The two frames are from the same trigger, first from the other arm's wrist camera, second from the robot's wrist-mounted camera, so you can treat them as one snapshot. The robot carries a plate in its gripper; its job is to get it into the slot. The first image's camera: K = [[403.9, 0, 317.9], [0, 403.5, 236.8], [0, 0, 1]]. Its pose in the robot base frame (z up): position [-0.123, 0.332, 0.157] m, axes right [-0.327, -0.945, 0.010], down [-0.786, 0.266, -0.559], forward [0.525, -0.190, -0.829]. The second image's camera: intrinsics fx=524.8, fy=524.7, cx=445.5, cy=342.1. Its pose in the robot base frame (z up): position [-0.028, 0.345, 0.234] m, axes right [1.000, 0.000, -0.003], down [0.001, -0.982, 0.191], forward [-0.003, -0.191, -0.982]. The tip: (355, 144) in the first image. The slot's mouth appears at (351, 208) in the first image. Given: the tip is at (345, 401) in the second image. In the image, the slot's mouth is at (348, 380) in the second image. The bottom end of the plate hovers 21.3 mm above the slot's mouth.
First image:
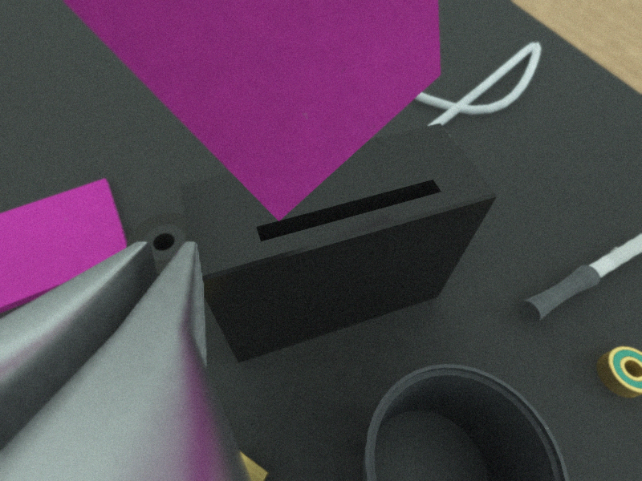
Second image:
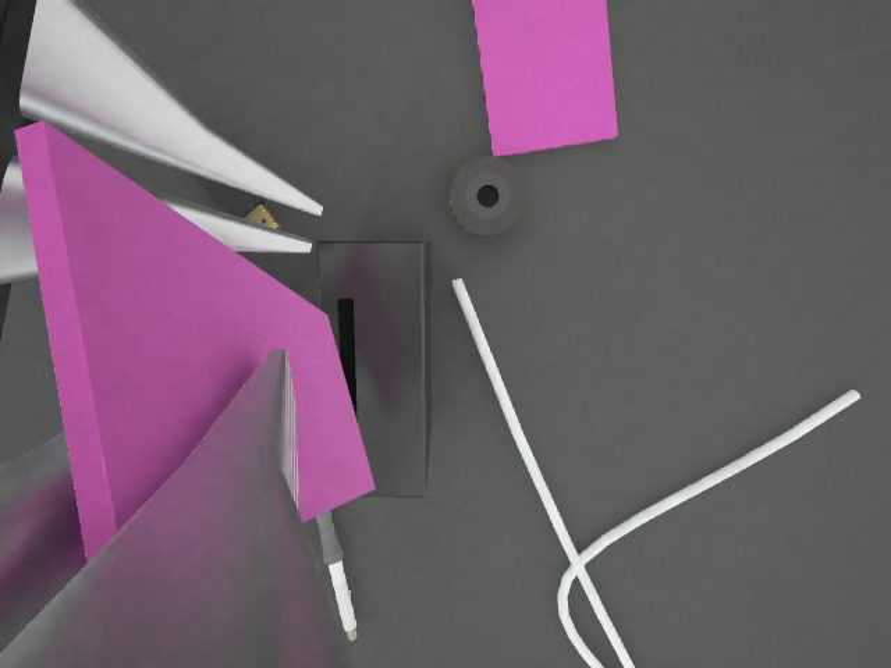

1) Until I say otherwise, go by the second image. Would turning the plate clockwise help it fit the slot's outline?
Yes.

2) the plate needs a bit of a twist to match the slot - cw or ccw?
cw

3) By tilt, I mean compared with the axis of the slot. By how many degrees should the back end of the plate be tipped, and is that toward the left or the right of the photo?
5°, toward the right.

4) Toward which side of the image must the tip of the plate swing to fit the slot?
Left

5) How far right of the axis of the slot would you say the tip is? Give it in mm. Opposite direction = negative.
+3

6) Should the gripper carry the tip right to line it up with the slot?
No

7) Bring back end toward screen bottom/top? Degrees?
Toward screen bottom, 21°

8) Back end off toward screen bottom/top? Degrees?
Toward screen top, 21°

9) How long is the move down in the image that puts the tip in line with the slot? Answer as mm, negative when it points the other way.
0

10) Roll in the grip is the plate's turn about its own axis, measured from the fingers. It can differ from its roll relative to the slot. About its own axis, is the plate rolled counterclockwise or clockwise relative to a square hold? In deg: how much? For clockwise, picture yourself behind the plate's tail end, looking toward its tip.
Counterclockwise, 18 degrees
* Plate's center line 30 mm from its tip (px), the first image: (319, 48)
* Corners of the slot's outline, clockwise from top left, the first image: (256, 226), (433, 179), (441, 191), (260, 241)
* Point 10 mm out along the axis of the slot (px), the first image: (354, 185)
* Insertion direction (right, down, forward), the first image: [-0.01, 0.56, 0.83]
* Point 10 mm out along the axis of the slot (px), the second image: (342, 388)
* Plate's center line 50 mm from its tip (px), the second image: (271, 386)
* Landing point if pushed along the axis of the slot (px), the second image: (357, 381)
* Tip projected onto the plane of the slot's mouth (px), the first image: (349, 200)

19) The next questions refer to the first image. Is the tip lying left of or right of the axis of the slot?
Left

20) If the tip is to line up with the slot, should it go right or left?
Right
